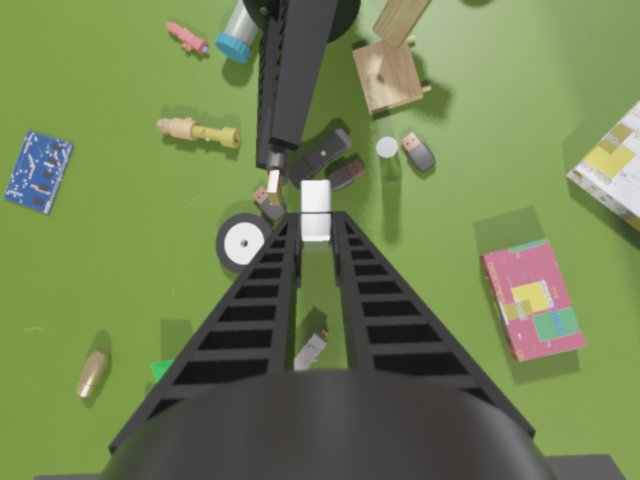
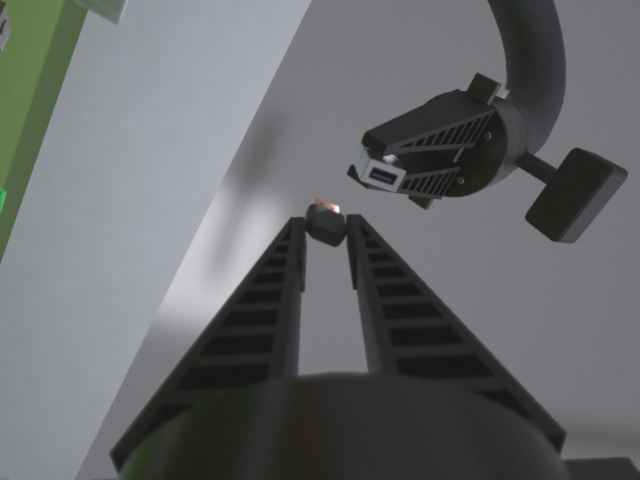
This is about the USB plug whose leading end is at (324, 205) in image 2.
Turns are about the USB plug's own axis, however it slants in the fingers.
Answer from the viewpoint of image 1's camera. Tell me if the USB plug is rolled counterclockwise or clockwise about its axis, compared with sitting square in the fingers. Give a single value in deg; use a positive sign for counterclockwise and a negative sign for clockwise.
27.1
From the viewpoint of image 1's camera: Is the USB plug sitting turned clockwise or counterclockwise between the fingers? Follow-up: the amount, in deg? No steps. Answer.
27.1° counterclockwise
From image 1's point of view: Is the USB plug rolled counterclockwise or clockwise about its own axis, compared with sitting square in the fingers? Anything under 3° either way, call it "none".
Counterclockwise
